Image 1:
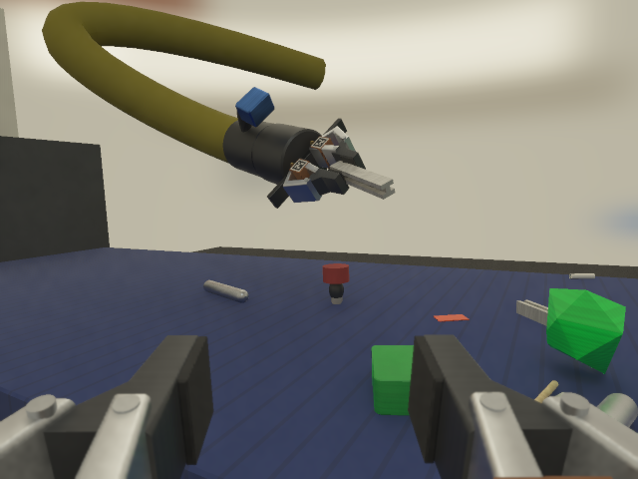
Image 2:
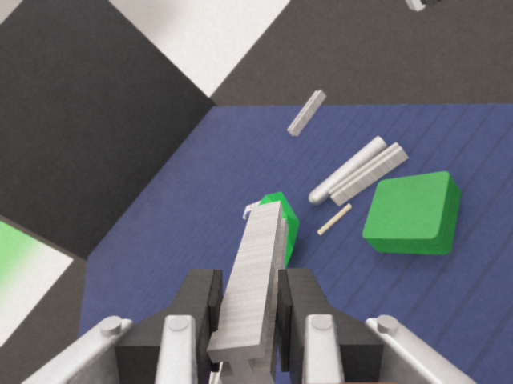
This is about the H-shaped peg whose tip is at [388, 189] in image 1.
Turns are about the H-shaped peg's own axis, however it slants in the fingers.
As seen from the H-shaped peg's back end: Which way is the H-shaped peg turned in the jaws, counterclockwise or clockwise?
counterclockwise
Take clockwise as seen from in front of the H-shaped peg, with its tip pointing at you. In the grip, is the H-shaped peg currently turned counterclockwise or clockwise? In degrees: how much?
clockwise, 17.7 degrees
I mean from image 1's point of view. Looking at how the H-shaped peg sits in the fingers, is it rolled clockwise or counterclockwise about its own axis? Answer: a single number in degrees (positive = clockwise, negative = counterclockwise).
17.7
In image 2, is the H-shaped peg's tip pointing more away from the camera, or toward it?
away
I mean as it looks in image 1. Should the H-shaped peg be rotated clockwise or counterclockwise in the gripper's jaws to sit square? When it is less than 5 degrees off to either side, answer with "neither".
counterclockwise
